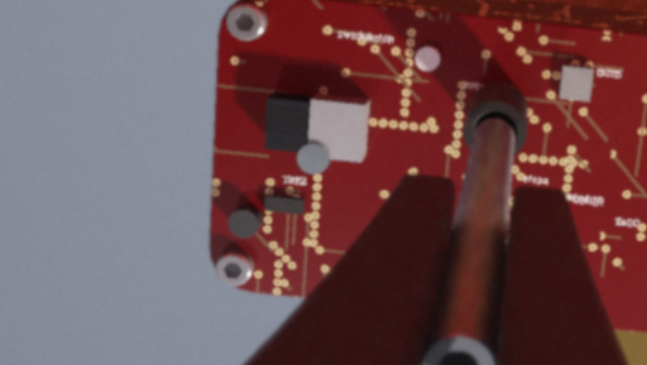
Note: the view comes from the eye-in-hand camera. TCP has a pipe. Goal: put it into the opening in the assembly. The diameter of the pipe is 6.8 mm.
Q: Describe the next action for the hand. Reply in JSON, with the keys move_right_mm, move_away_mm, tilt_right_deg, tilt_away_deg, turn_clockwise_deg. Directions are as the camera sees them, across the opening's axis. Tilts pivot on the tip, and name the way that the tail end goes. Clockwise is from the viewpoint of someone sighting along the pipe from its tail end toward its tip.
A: {"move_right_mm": 0.0, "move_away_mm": 0.0, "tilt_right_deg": 0, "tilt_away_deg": 0, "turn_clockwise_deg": 0}
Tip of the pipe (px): [494, 138]
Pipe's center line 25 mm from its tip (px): [484, 200]
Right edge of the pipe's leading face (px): [514, 141]
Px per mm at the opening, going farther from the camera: 5.7
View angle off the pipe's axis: 19.5°
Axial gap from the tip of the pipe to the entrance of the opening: 3.1 mm
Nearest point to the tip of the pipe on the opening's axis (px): [494, 138]
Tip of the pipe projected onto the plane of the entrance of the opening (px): [495, 132]
